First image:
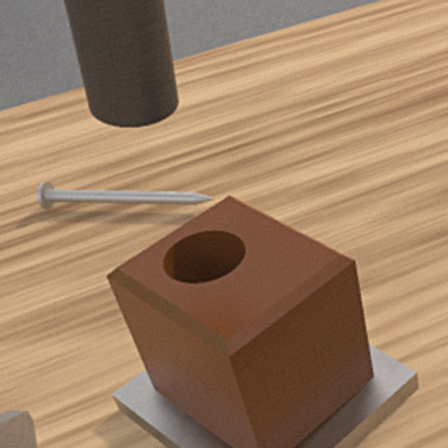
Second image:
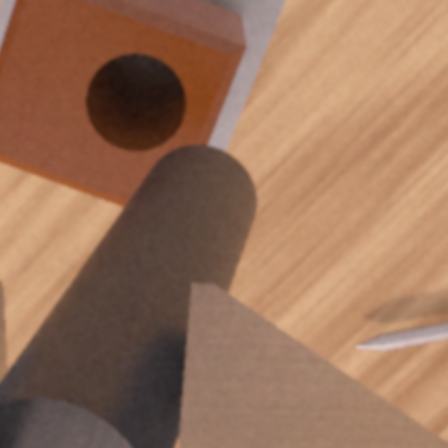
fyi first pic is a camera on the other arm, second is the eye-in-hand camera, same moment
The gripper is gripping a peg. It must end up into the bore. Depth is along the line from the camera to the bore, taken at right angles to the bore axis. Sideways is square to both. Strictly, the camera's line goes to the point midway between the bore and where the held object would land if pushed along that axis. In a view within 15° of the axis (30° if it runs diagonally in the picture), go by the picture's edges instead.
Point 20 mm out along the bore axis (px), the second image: x=126, y=132
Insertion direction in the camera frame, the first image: [0.06, 0.72, 0.70]
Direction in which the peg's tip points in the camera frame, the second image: [0.20, -0.29, 0.94]
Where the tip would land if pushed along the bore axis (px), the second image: x=202, y=144
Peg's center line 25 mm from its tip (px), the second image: x=167, y=263
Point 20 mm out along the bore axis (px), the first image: x=179, y=176
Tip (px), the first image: x=134, y=102

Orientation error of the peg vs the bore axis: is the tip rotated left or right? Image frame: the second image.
Right

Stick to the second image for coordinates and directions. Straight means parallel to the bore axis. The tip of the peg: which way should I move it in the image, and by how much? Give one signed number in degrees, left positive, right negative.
9°
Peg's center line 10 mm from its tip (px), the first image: x=125, y=56
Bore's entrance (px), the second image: x=135, y=103
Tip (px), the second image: x=199, y=199
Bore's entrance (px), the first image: x=204, y=256
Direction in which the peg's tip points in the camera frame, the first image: [-0.08, 0.68, 0.72]

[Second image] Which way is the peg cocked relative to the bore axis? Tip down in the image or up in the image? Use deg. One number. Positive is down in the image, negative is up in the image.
0
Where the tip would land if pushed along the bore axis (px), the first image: x=175, y=226

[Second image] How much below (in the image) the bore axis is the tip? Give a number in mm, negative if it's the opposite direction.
7

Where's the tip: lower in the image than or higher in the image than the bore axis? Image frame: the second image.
Lower
